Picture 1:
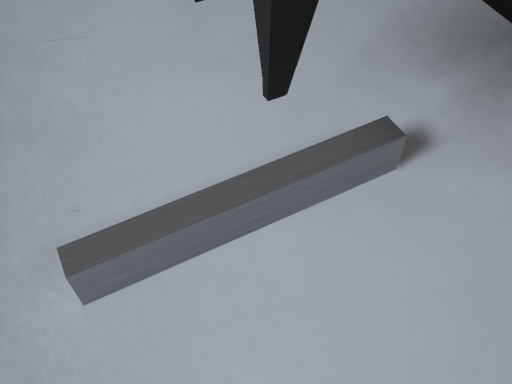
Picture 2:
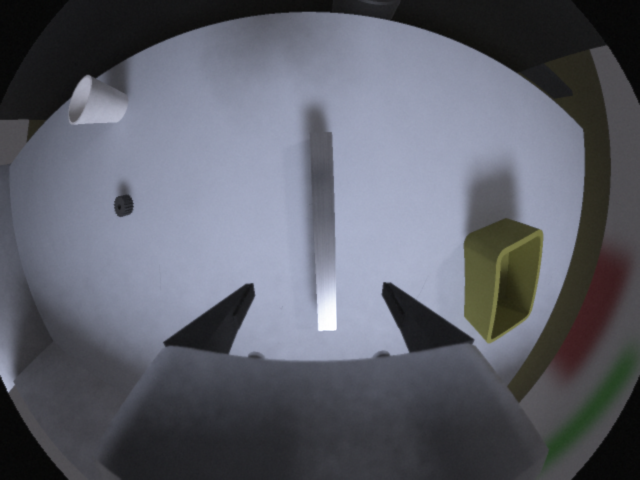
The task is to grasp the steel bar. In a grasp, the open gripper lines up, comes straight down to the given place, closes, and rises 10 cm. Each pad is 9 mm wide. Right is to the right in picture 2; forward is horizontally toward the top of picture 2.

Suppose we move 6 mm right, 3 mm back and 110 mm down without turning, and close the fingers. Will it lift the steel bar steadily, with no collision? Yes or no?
Yes

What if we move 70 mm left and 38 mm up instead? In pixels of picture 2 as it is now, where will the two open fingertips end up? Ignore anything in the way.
[127, 310] and [241, 330]

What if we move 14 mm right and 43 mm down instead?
[287, 262] and [384, 260]

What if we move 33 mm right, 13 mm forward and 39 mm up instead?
[308, 312] and [471, 298]

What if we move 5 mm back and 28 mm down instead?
[265, 277] and [370, 276]

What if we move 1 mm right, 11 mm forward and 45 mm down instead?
[269, 247] and [367, 246]

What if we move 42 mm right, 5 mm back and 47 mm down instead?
[324, 266] and [413, 264]

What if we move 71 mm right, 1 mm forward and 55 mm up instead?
[412, 356] and [530, 322]

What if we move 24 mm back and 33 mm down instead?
[269, 295] and [366, 294]
